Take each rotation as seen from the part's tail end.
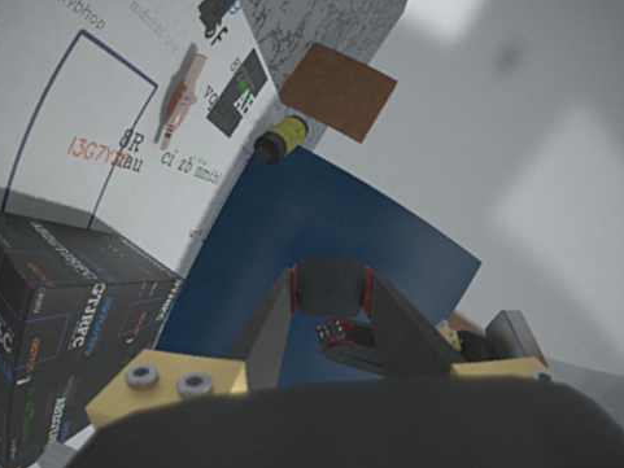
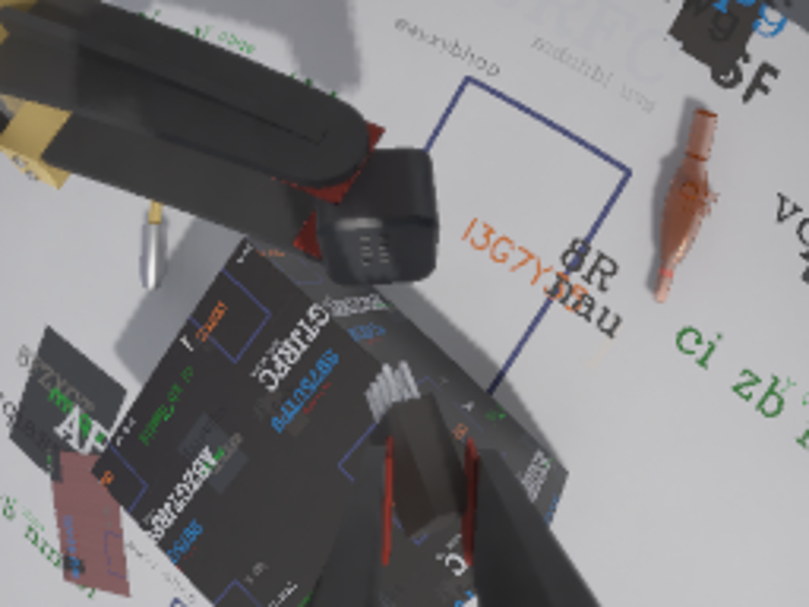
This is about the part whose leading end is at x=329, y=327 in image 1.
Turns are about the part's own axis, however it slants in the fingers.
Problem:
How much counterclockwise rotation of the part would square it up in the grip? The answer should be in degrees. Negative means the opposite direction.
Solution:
20
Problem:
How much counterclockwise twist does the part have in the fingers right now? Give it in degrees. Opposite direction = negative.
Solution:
-20
